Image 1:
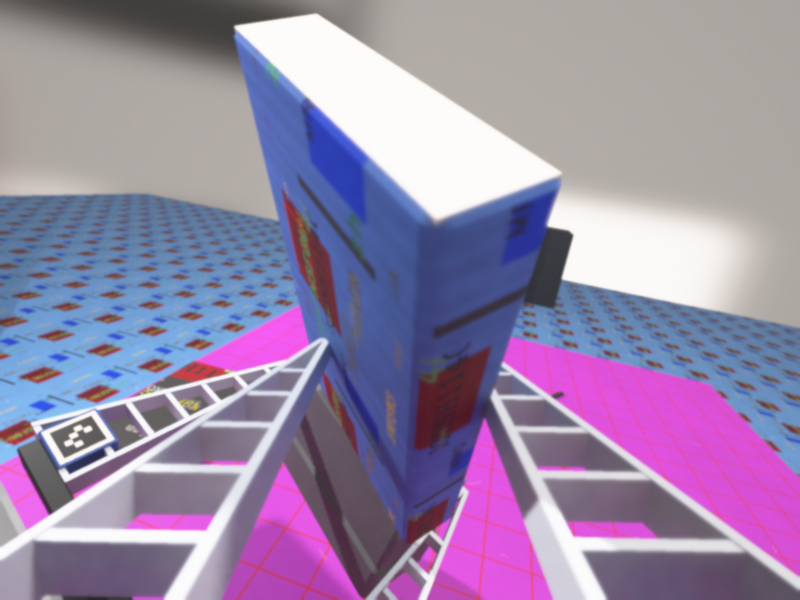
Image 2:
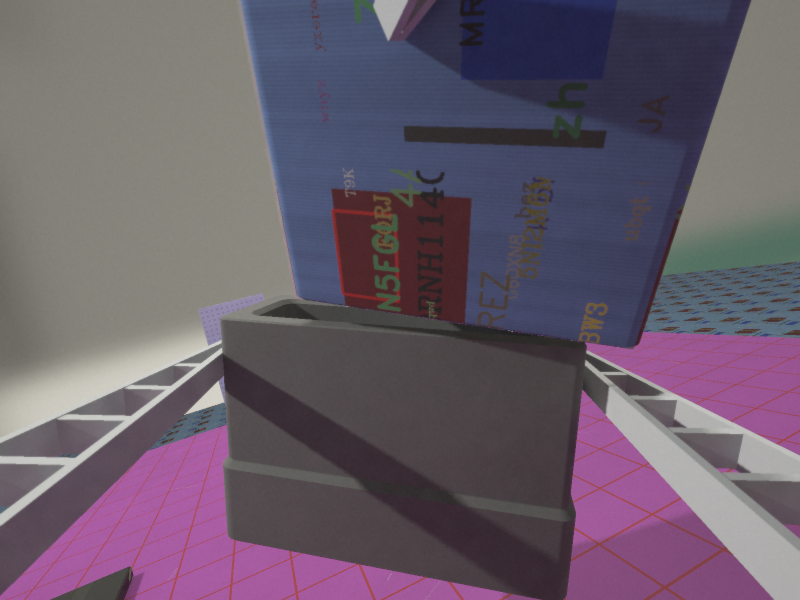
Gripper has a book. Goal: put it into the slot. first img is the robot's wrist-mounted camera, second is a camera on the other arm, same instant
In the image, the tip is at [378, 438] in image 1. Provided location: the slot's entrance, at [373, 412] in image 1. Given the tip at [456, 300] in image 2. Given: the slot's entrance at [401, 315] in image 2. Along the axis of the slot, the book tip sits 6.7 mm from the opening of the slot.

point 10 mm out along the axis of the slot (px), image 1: [380, 395]
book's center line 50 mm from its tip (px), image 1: [373, 359]
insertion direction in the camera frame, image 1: [-0.28, 0.80, 0.53]
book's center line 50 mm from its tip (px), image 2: [467, 29]
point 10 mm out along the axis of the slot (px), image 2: [401, 275]
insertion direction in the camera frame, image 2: [-0.02, 0.98, 0.20]
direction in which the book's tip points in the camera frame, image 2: [0.04, 0.85, 0.53]
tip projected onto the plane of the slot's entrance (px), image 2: [454, 329]
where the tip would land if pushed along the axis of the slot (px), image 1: [373, 450]

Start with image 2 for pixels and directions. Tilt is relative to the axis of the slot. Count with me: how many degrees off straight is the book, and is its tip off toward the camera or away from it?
21 degrees, away from the camera.

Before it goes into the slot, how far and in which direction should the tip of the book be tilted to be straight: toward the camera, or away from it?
21° toward the camera

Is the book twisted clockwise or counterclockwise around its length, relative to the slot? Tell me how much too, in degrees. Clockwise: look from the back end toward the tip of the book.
clockwise, 6 deg

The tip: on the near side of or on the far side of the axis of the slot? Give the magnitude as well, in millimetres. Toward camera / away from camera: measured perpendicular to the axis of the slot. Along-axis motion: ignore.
near side, 12.4 mm

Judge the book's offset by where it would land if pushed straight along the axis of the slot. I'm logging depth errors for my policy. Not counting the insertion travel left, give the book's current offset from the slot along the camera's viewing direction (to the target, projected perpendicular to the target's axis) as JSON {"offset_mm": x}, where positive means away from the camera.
{"offset_mm": -12.4}

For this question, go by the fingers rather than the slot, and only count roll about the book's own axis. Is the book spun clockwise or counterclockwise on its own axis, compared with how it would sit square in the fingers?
counterclockwise

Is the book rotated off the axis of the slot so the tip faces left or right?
right

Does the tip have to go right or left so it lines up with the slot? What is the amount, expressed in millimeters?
left, 12.8 mm

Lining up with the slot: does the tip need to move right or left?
left

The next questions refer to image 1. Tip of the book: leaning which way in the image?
Right

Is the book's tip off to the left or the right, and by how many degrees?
The right, 11°
